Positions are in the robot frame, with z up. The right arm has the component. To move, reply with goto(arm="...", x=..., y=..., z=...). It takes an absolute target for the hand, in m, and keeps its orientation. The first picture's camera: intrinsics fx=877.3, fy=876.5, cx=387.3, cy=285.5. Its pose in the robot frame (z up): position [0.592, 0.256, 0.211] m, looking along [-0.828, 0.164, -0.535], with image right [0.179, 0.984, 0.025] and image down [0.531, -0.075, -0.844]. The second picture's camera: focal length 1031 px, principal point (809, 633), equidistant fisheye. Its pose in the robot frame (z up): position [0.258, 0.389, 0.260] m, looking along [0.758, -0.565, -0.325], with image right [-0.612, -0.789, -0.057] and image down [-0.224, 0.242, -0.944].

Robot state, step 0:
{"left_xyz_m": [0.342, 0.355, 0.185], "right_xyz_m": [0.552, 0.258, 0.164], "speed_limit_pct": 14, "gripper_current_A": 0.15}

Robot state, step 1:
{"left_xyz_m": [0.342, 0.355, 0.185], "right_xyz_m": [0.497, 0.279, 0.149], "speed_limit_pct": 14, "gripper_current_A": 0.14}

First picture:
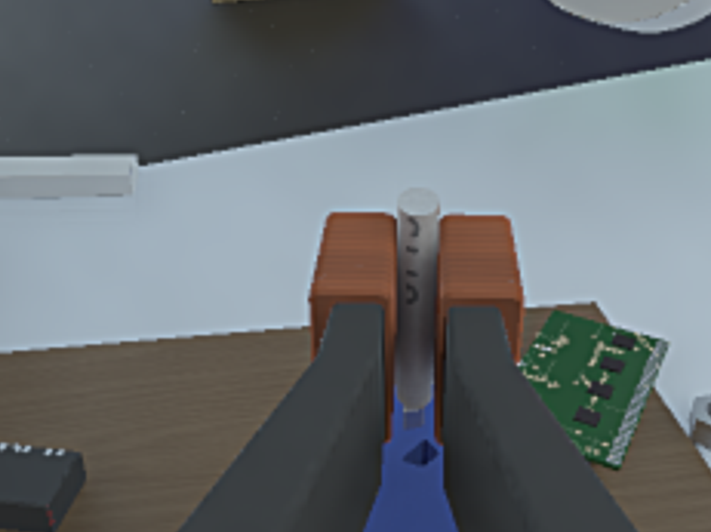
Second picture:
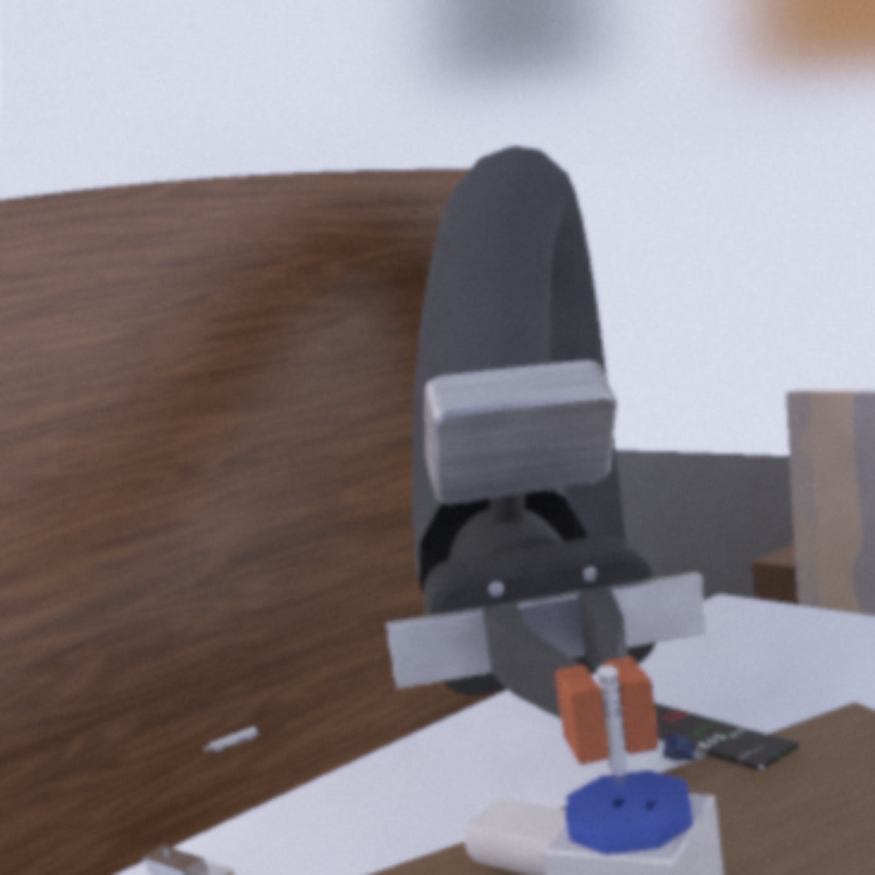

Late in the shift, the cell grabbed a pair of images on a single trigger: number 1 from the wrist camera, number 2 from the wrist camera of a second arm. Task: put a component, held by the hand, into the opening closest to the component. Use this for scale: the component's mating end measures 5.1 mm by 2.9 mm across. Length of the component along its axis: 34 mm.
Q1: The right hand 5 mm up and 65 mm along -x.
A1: goto(arm="right", x=0.432, y=0.279, z=0.154)
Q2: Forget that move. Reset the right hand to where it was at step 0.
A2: goto(arm="right", x=0.552, y=0.258, z=0.164)
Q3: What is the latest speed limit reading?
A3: 14%
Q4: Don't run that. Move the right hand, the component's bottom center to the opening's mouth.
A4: goto(arm="right", x=0.497, y=0.280, z=0.142)
